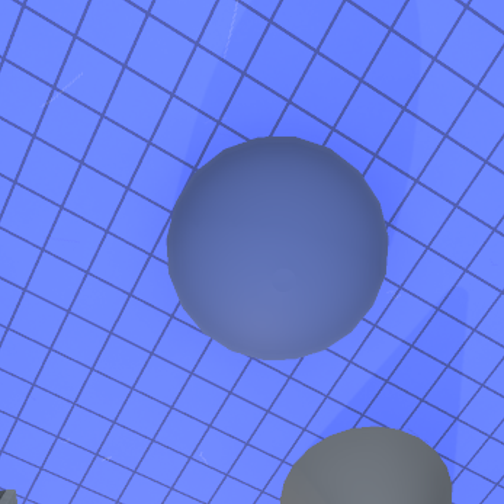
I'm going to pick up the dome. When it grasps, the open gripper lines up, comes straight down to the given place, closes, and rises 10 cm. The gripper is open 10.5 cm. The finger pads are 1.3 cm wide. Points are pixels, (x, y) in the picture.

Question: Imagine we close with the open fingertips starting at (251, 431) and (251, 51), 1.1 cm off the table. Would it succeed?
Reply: Yes.
